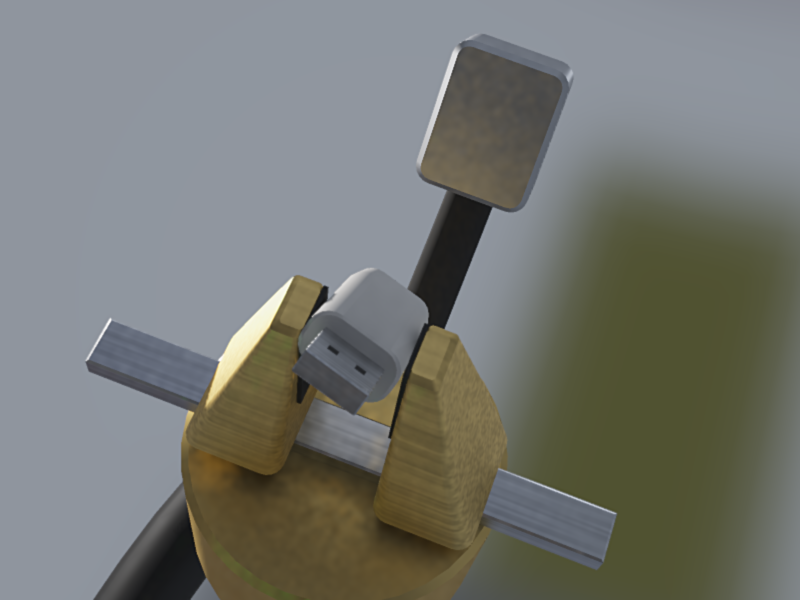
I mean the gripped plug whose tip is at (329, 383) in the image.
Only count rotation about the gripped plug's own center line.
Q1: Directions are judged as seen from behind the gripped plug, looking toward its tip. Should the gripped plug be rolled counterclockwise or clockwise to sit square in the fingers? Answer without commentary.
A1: Clockwise

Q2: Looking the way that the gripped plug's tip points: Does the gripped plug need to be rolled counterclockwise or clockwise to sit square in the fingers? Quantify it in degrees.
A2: Clockwise, 17 degrees

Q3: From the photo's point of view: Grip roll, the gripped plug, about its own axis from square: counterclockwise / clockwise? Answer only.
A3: Clockwise

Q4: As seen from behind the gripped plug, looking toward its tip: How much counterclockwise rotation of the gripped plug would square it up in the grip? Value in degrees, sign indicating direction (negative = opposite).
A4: -17
